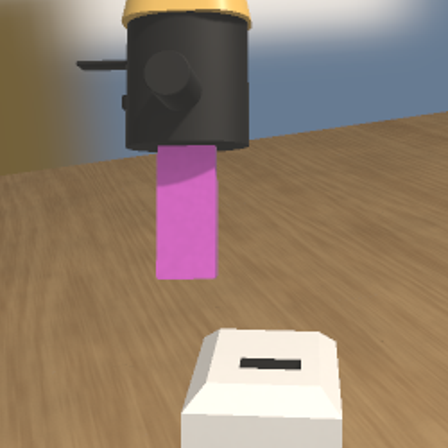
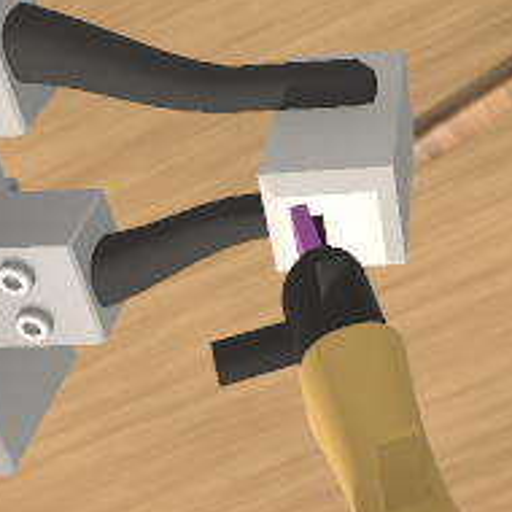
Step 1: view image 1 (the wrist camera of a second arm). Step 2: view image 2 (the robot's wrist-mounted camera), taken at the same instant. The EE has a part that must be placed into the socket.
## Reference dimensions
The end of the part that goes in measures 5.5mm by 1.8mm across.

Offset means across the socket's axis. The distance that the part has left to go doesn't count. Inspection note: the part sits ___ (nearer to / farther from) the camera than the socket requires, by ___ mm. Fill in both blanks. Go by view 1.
Farther from, 1 mm

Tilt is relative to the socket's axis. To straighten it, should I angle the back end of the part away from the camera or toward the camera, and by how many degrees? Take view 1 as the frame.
Toward the camera, 19 degrees

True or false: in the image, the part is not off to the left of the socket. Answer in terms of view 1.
False

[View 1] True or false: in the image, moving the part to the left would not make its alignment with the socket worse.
False
